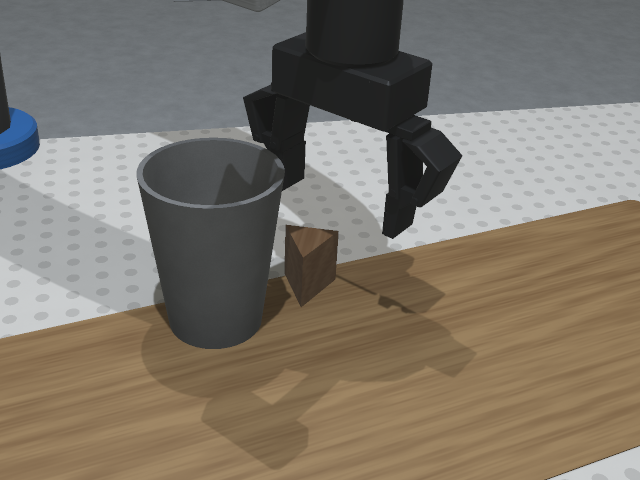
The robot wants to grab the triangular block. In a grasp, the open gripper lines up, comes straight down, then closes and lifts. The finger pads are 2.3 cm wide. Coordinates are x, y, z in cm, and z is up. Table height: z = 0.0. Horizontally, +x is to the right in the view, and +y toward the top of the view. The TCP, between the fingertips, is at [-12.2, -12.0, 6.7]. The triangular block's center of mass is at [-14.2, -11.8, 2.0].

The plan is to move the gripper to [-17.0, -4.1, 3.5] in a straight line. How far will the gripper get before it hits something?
All the way
